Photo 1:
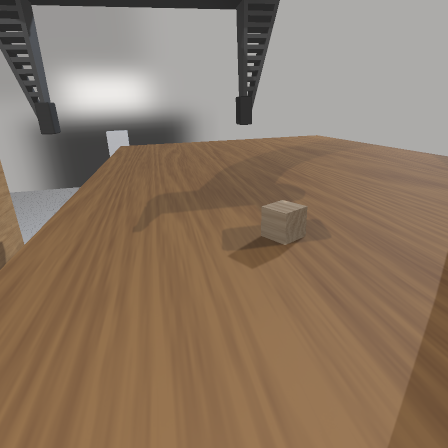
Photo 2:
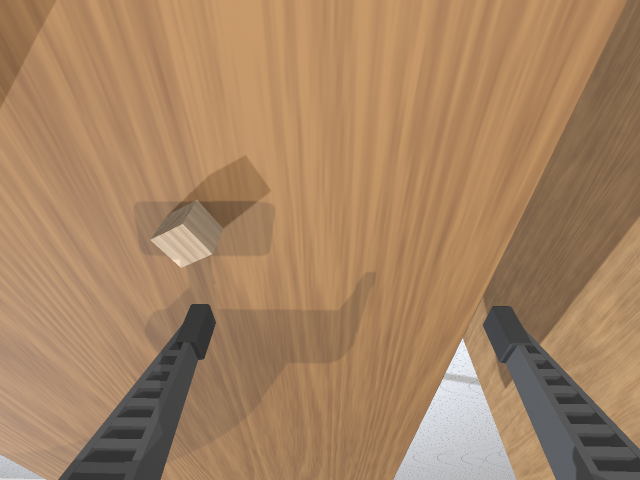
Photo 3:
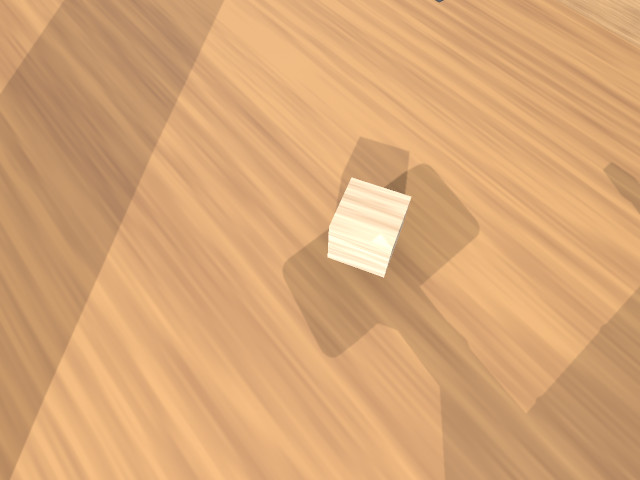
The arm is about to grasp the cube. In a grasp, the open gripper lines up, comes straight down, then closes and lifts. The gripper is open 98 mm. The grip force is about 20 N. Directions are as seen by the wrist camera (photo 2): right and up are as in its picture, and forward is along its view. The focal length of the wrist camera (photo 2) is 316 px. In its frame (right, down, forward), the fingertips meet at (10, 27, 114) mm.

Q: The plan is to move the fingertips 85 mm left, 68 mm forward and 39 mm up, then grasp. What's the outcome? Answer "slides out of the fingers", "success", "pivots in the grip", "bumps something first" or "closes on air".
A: success

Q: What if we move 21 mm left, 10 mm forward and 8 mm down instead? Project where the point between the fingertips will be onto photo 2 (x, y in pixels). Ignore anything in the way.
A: (293, 330)

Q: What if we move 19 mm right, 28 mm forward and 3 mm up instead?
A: (384, 292)
